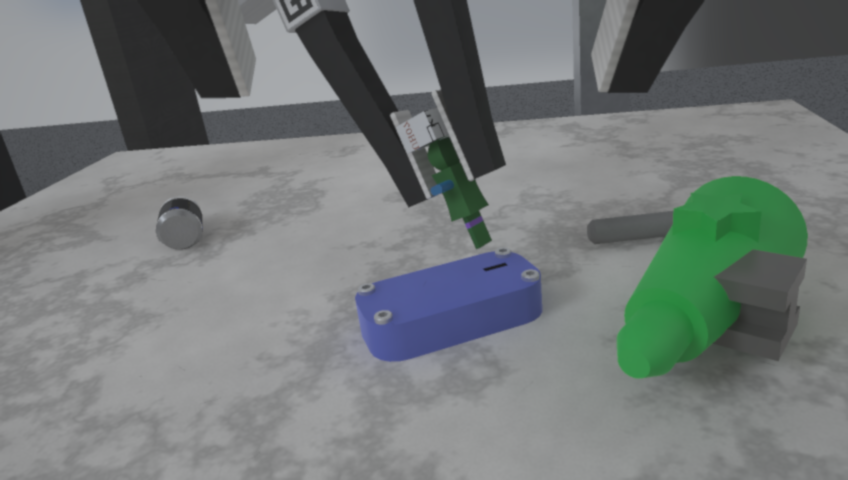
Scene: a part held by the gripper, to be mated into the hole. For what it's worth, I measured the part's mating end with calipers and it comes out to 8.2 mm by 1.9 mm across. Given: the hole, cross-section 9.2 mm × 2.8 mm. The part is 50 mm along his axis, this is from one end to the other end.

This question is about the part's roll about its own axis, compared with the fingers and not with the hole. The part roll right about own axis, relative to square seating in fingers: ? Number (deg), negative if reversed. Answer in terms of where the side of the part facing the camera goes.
-12
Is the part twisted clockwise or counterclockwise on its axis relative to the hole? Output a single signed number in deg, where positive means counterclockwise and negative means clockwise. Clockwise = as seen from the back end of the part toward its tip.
35
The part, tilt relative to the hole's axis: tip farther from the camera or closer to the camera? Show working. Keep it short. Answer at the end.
If it were straight, the part would be seen about 65° from end-on
It's seen about 84° from end-on
Its back end leans 84 - 65 = 19° farther from the camera, so its tip points closer to the camera
=> Closer
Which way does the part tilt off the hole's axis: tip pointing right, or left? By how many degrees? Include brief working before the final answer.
Tip at [484, 245]
30 mm back along its center line: [450, 166]
If it were straight, that would be at [477, 163]
The difference has a component of 27.9 px left
At about 2.94 px/mm, that's 27.9 / 2.94 = 9.5 mm
Its back end leans asin(9.5 / 30) = 18° that way, so its tip points right
=> Right, 18°
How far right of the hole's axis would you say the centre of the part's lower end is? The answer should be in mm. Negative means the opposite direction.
-3.3
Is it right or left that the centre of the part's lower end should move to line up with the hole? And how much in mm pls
Right, 3.3 mm
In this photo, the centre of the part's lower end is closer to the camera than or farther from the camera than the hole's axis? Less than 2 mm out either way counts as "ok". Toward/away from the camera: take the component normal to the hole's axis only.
Closer
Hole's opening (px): [495, 267]
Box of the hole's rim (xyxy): [482, 262, 508, 271]
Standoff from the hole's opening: 11.7 mm
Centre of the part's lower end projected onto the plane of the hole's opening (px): [486, 274]
